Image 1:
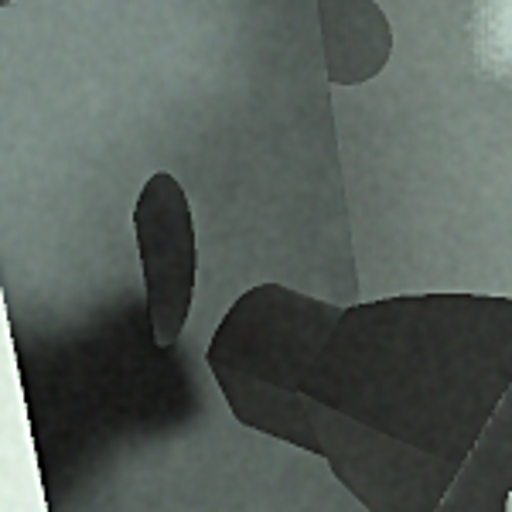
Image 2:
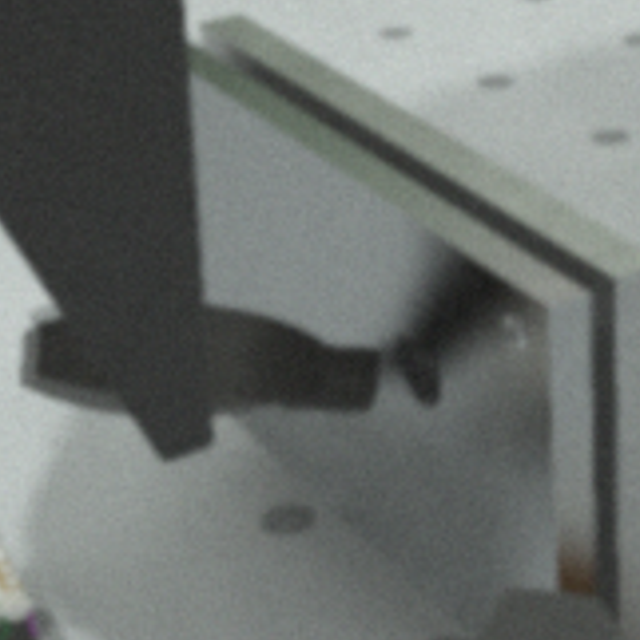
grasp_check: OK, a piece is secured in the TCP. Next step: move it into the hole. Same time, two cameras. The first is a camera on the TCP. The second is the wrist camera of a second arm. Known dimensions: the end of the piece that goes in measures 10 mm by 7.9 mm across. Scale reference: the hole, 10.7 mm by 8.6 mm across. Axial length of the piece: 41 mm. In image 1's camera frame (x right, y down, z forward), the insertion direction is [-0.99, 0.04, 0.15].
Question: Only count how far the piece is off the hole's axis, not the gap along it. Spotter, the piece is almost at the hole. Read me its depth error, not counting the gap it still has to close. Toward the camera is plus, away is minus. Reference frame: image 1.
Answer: -8 mm
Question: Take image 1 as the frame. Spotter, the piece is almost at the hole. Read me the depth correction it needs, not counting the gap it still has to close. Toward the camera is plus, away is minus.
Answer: +8 mm
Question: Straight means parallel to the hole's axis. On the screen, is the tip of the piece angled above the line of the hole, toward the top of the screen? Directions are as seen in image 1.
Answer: Yes
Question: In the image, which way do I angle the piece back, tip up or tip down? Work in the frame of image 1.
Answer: Tip down
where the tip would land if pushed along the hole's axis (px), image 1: (208, 354)
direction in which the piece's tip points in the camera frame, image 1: [-0.90, -0.28, 0.32]
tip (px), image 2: (367, 374)
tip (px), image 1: (242, 354)
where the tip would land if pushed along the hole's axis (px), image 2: (383, 368)
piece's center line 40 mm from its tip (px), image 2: (39, 355)
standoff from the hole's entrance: 2 mm
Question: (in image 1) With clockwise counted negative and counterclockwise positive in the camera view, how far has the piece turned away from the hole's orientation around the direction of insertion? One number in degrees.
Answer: +31.4°
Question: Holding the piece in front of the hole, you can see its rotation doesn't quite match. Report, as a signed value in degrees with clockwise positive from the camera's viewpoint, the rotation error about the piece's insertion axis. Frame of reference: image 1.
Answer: -31.4 degrees
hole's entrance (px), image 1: (163, 258)
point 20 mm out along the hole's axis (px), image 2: (269, 417)
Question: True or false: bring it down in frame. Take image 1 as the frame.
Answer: False
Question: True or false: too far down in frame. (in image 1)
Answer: True
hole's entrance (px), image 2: (418, 366)
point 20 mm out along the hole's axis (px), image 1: (477, 250)
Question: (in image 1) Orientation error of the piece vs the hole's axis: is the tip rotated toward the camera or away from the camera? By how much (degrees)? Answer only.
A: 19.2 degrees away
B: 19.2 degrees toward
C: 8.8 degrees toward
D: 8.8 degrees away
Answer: D
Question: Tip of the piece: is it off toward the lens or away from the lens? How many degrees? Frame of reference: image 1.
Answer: Away from the lens, 8.8°
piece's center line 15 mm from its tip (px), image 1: (443, 431)
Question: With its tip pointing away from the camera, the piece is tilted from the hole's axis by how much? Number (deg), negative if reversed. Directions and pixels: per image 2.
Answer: -3.2
